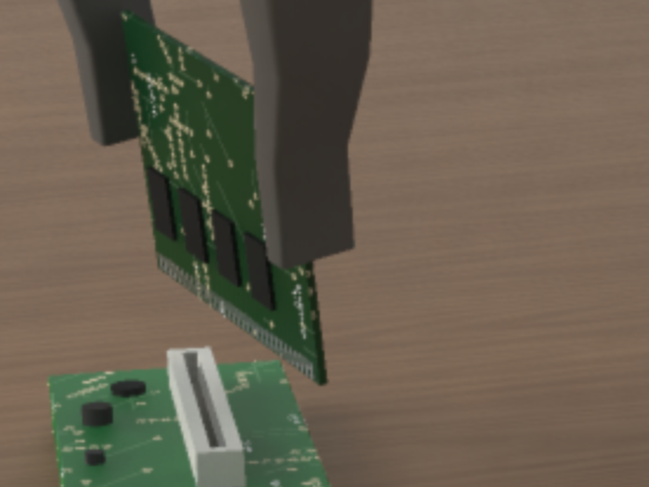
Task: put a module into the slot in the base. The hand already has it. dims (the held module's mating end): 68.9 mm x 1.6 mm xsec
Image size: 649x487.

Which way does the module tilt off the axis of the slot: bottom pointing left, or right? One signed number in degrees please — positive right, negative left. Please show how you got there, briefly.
Bottom at (239, 324)
50 mm back along its center line: (205, 70)
If it were straight, that would be at (224, 56)
The difference has a component of 19.4 px left
At about 5.52 px/mm, that's 19.4 / 5.52 = 3.5 mm
Its top leans asin(3.5 / 50) = 4° that way, so its bottom points right
Answer: 4

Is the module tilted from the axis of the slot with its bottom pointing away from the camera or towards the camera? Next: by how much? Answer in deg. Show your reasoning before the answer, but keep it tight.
If it were straight, the module would be seen about 76° from end-on
It's seen about 66° from end-on
Its top leans 76 - 66 = 10° towards the camera, so its bottom points away from the camera
Answer: away, 10°

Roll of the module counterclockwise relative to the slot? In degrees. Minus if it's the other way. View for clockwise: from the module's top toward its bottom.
20

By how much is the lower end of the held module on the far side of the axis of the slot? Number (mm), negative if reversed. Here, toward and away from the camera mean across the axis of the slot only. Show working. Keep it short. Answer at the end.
Bottom at (239, 324), slot at (203, 397)
Gap along the axis ≈ 11.7 mm
Pushed straight in, it lands at (243, 384)
Its miss has a component of 10.4 px away from the camera
Scale that way ≈ 1.36 px/mm
Offset = 10.4 / 1.36 = 7.6 mm
Answer: 7.6
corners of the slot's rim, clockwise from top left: (182, 352), (197, 351), (226, 446), (210, 447)
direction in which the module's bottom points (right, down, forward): [0.08, 0.85, 0.52]
